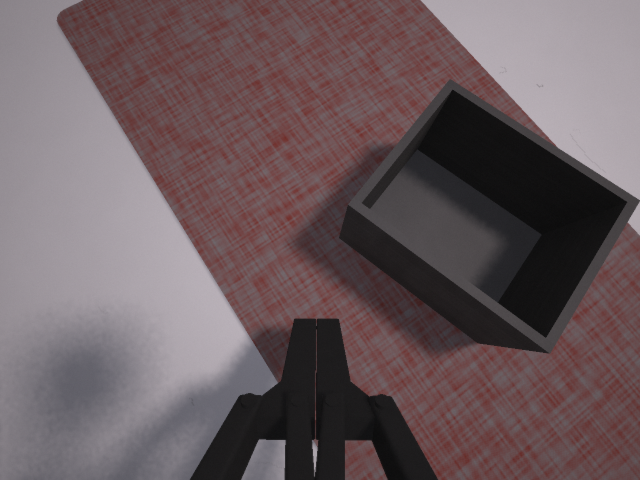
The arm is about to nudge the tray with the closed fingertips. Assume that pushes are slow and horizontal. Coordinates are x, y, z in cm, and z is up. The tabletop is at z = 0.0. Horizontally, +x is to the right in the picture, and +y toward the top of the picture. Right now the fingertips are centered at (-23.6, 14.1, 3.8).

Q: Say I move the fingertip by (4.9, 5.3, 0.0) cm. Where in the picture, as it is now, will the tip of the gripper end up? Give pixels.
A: (420, 212)

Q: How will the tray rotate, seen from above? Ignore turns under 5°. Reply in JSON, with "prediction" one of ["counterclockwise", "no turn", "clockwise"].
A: {"prediction": "clockwise"}

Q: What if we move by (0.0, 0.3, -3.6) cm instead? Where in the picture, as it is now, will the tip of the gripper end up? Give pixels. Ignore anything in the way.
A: (316, 320)

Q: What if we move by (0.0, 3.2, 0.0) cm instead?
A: (316, 254)

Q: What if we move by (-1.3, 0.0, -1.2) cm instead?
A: (287, 327)

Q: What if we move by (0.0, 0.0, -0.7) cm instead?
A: (316, 327)

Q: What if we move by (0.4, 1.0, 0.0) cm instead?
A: (324, 303)

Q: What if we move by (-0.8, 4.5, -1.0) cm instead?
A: (300, 234)

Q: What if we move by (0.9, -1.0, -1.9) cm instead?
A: (334, 349)
